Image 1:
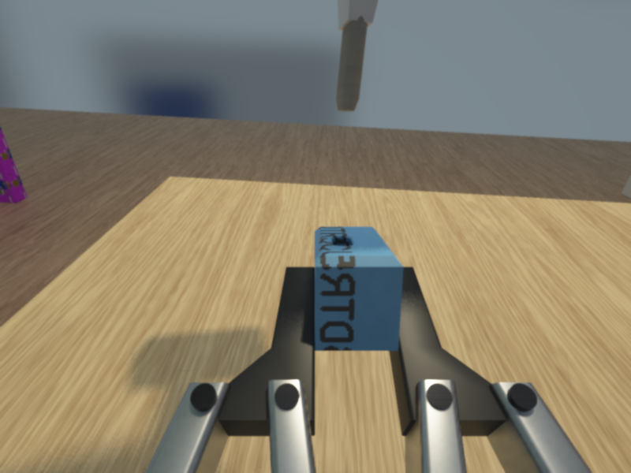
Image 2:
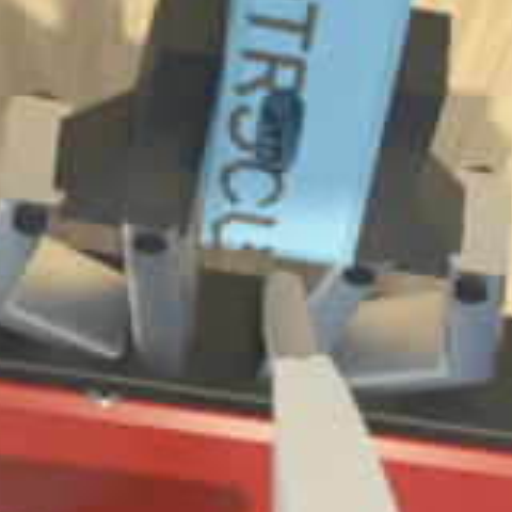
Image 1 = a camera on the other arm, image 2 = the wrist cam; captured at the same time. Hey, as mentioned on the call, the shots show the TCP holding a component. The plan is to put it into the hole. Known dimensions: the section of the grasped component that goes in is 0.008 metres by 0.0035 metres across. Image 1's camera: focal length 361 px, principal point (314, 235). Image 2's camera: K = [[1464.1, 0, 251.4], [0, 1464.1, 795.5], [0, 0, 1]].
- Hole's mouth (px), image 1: (342, 240)
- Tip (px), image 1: (345, 110)
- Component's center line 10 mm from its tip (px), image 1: (351, 57)
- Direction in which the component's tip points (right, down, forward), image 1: [-0.09, 0.96, 0.28]
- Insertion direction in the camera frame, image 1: [0.00, 0.97, 0.23]
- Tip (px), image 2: (280, 298)
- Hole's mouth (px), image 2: (278, 134)
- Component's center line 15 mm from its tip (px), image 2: (299, 392)
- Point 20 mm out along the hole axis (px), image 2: (285, 221)
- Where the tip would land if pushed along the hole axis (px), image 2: (272, 167)
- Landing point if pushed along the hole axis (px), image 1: (343, 244)
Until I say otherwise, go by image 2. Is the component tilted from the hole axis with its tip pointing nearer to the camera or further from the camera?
Nearer
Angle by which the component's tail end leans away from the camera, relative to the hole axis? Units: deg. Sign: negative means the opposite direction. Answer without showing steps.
+4
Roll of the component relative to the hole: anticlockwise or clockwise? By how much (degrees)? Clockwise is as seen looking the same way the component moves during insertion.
Anticlockwise, 10°
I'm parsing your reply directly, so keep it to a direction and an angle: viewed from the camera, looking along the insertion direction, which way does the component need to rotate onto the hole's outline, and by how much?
clockwise 10°
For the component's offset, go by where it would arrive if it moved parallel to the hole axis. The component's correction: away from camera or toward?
Toward the camera.
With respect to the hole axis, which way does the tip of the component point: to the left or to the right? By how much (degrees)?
Left, 4°
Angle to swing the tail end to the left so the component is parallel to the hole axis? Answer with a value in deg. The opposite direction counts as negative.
+4
